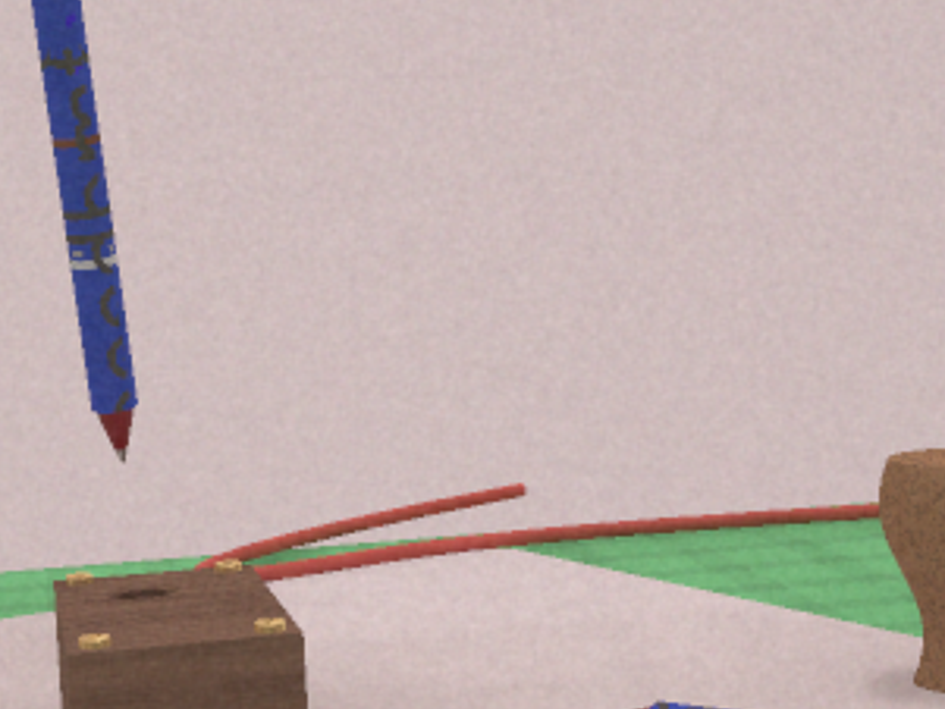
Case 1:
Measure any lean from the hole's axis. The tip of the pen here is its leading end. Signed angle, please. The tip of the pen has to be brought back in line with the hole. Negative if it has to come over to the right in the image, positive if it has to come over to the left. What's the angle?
4.5°
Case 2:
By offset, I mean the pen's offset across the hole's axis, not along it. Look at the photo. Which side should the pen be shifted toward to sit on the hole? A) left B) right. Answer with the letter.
B
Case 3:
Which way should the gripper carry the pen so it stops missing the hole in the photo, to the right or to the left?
It should carry it to the right.
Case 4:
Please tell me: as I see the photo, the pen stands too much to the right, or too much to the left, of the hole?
Too much to the left
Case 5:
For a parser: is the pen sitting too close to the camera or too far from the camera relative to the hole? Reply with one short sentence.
It is too far from the camera.
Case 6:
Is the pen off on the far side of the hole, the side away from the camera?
Yes
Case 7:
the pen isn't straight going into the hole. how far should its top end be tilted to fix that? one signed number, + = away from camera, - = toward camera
+11.6°
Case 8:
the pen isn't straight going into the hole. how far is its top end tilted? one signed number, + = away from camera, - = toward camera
-11.6°
